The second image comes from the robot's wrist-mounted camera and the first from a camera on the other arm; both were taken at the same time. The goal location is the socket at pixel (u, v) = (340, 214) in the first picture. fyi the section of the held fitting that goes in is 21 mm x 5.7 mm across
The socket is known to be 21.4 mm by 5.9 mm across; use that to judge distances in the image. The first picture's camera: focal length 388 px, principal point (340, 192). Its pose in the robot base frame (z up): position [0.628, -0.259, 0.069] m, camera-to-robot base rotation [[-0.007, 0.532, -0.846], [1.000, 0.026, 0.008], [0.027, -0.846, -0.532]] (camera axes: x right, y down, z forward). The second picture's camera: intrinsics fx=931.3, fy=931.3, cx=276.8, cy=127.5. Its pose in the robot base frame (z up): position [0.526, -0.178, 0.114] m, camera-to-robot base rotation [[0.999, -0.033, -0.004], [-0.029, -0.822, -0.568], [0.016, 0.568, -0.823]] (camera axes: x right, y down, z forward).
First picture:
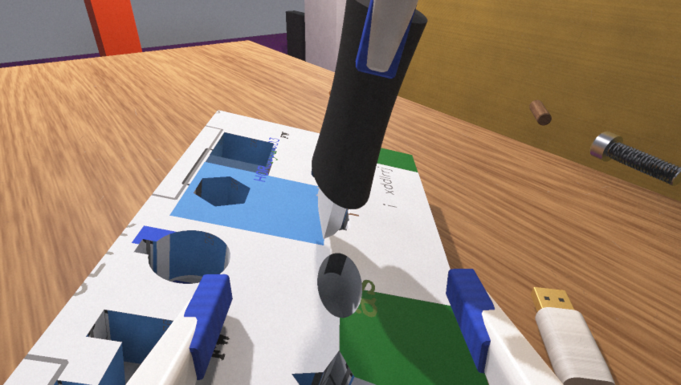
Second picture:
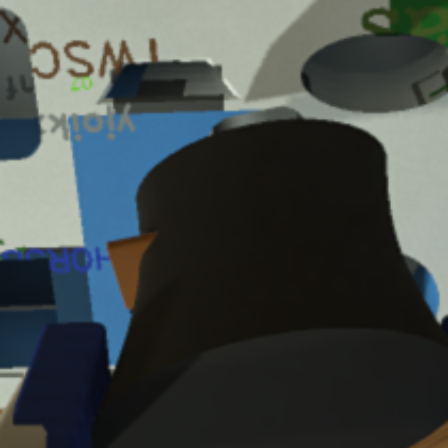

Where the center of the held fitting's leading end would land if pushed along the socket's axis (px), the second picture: (257, 111)
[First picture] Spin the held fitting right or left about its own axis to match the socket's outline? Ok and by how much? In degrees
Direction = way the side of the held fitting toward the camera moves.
10 degrees left
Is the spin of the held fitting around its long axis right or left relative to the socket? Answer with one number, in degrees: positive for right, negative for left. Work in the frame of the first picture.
10
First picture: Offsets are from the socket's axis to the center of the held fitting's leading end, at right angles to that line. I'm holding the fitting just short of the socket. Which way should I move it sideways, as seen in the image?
Right.
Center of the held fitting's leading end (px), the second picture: (256, 123)
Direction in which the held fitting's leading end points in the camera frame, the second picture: [-0.05, -0.39, 0.92]
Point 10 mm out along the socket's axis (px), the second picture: (160, 102)
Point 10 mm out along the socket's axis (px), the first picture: (347, 193)
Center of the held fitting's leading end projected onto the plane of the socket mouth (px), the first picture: (323, 235)
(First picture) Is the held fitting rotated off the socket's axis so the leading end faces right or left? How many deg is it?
1 degree right
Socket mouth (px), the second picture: (167, 80)
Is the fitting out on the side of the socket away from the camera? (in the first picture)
No
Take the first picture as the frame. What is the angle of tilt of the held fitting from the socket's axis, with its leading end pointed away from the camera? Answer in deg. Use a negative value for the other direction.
2
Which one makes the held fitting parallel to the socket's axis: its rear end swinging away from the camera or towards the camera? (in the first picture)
Away
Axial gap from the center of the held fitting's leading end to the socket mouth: 5.0 mm
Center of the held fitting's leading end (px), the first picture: (326, 224)
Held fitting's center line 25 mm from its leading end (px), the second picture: (262, 194)
